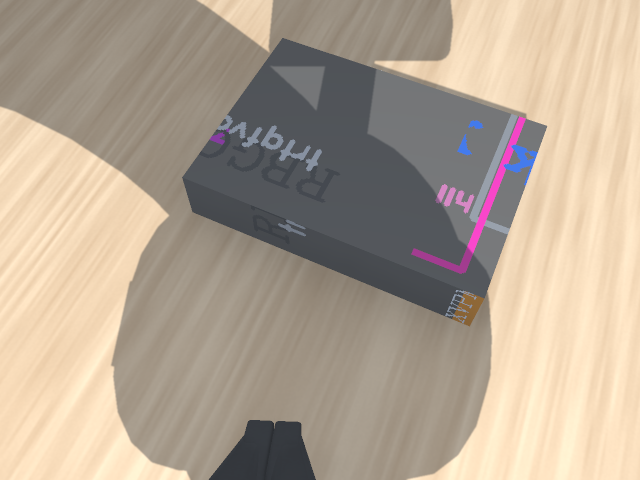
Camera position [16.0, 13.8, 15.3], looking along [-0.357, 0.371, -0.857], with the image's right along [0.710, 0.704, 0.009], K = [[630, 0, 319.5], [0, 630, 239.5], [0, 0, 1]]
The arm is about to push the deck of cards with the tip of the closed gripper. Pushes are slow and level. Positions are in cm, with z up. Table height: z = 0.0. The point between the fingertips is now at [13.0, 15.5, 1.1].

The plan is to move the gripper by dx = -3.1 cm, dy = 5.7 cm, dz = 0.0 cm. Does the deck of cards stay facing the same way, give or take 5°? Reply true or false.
true
